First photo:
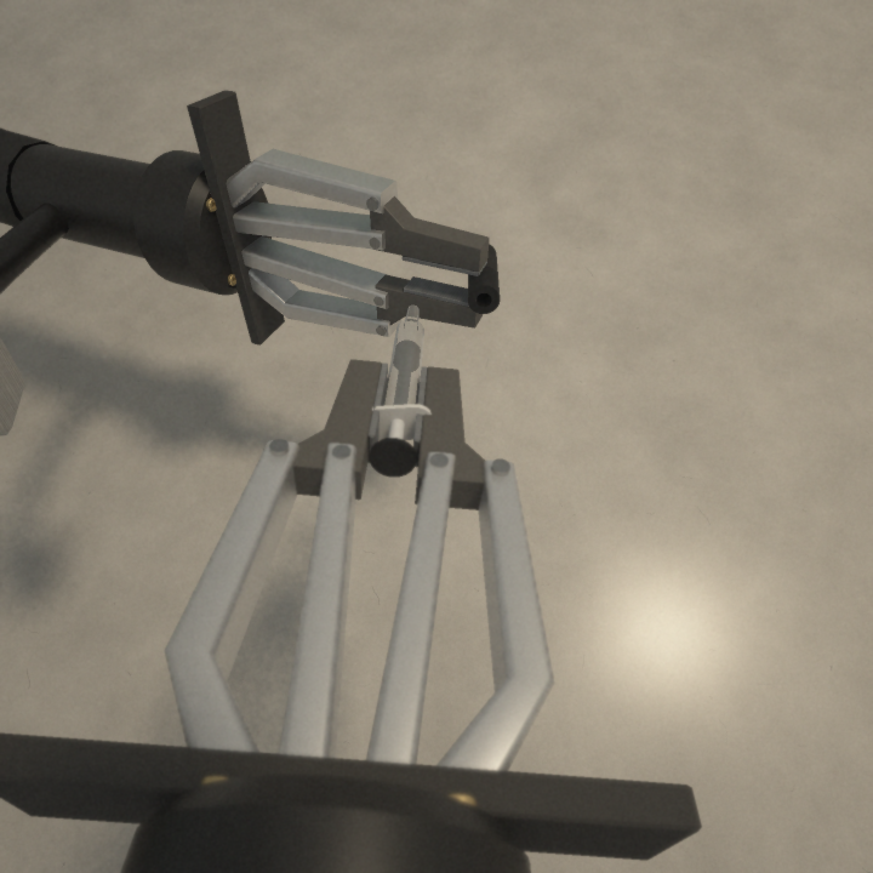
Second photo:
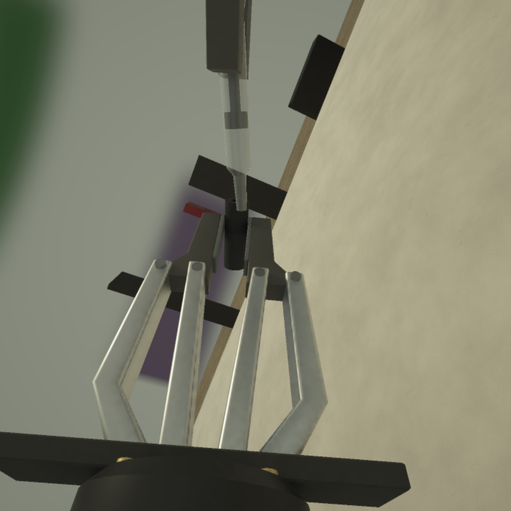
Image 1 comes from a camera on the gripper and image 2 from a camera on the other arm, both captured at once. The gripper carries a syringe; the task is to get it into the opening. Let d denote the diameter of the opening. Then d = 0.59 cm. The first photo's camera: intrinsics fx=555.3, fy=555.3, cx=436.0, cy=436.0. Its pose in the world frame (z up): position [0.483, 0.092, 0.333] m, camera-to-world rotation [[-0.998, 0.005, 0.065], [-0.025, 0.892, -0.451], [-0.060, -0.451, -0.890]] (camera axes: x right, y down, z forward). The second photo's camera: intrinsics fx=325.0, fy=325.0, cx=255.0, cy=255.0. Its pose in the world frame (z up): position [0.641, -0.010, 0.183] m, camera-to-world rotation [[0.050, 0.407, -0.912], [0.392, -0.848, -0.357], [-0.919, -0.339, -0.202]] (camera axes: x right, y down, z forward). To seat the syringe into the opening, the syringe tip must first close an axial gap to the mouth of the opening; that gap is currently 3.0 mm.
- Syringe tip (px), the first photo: [413, 310]
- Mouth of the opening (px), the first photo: [483, 300]
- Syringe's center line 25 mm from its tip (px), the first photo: [409, 341]
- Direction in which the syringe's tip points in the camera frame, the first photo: [0.03, -0.61, 0.79]
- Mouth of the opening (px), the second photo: [237, 200]
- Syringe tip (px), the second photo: [241, 209]
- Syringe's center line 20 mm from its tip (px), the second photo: [238, 161]
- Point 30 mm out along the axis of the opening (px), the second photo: [239, 138]
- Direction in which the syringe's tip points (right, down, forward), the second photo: [0.04, 0.92, 0.39]
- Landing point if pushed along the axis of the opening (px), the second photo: [241, 216]
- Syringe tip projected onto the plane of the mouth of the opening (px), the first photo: [413, 306]

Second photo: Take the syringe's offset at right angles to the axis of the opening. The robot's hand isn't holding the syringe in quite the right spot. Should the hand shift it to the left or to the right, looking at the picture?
It should shift it to the left.

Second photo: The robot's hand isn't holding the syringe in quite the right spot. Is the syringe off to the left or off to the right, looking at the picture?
It's off to the right.

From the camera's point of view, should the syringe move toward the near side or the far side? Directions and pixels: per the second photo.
Toward the far side.

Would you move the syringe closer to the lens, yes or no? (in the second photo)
No

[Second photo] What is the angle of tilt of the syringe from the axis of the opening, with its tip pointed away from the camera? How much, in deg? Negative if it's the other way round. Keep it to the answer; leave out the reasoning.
-1

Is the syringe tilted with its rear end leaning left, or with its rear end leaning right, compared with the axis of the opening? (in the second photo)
Left

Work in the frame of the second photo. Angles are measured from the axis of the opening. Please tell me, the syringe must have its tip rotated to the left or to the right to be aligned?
To the left.

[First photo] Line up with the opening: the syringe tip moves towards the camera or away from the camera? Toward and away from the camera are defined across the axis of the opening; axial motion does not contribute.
Towards

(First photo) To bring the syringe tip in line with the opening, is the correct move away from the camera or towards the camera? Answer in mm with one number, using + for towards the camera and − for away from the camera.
+4.1
